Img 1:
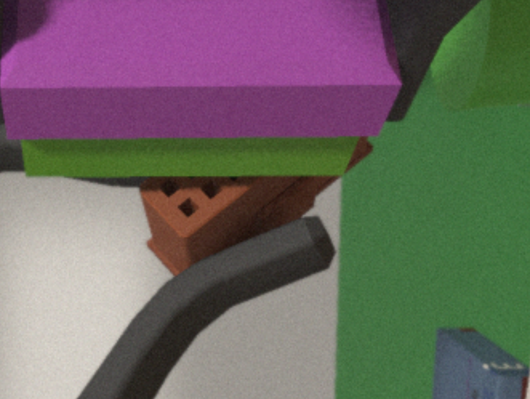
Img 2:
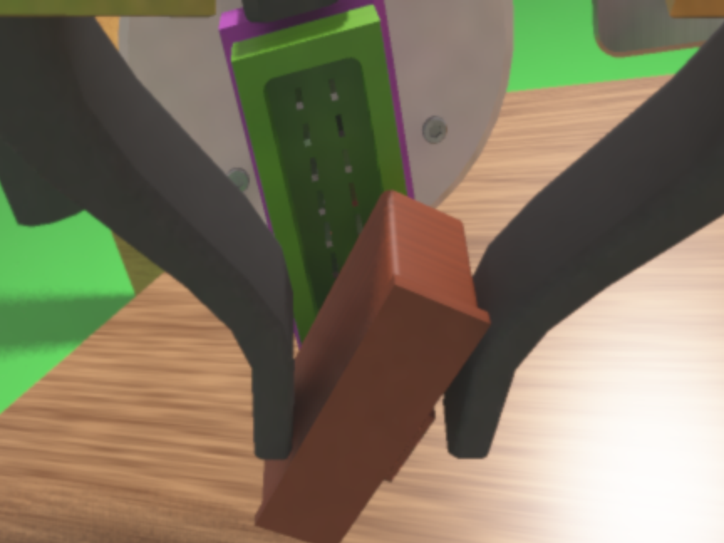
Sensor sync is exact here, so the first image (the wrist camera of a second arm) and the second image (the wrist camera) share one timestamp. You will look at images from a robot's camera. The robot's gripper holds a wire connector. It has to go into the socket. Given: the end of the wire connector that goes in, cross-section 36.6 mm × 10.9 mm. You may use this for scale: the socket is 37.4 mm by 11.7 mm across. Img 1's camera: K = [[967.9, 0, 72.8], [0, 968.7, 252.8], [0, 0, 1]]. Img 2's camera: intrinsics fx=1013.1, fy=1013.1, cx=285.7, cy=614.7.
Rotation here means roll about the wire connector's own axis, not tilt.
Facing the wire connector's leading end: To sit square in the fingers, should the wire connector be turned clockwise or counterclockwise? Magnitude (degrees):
clockwise, 23.0 degrees
